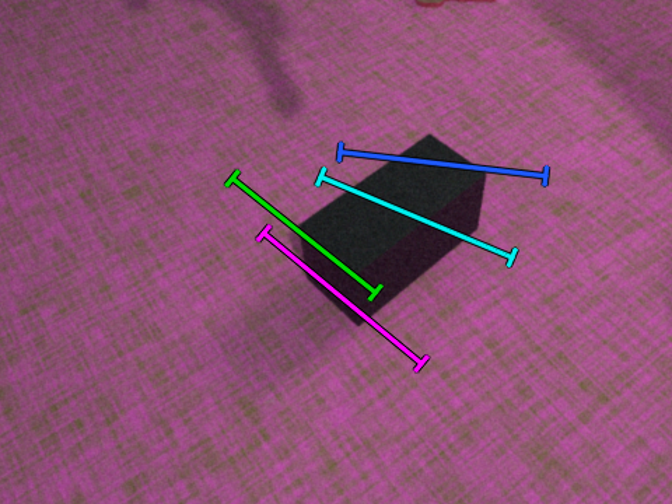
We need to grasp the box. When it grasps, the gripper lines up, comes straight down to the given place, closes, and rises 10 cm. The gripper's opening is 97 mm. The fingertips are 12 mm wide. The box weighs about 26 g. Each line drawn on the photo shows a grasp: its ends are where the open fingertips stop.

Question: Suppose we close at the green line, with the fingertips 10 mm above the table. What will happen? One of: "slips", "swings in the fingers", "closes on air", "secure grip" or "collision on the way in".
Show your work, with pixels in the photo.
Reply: Open fingertips: (232, 178) and (375, 292)
Way in: a finger hits the box at (379, 251).
Answer: collision on the way in
